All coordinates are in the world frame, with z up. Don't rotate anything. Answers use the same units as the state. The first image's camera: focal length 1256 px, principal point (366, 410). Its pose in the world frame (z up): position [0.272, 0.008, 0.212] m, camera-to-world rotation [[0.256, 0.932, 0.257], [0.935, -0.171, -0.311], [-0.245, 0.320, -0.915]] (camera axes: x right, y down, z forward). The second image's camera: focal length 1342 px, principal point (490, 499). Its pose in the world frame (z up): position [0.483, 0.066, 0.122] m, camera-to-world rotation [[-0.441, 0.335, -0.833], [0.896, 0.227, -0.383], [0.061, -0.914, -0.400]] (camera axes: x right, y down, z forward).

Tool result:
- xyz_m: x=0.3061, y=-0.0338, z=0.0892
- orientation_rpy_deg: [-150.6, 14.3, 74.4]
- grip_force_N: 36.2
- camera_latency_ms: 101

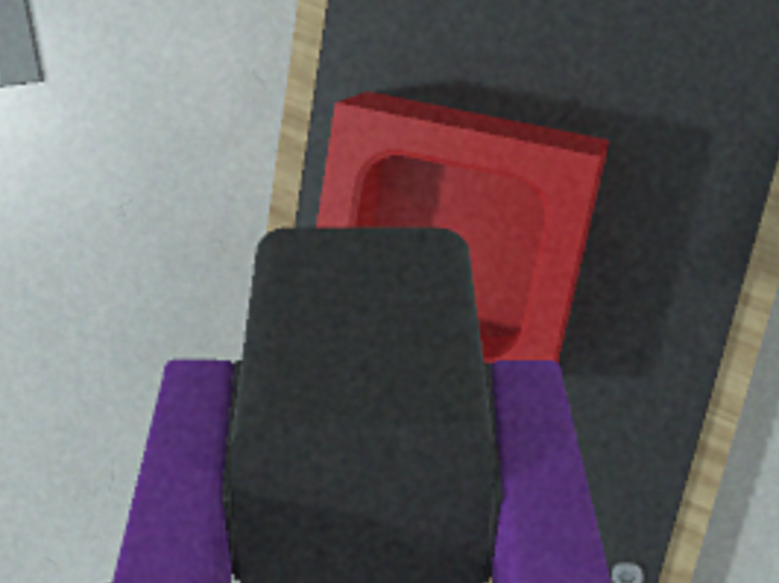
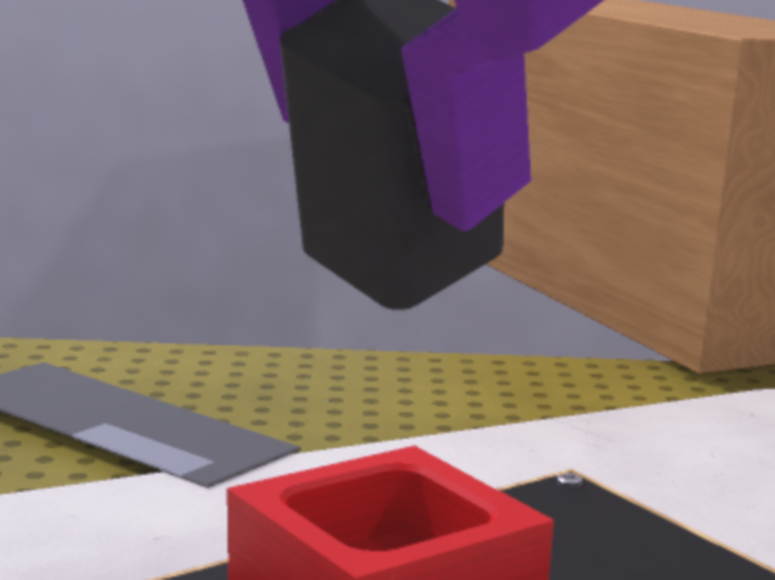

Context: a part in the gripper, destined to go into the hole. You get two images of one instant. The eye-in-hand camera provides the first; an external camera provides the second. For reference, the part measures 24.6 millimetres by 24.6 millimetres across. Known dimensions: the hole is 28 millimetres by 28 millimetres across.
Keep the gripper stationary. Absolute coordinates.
x=0.3061, y=-0.0338, z=0.0892
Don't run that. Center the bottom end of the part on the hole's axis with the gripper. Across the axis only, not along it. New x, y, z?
x=0.3086, y=-0.0335, z=0.0892
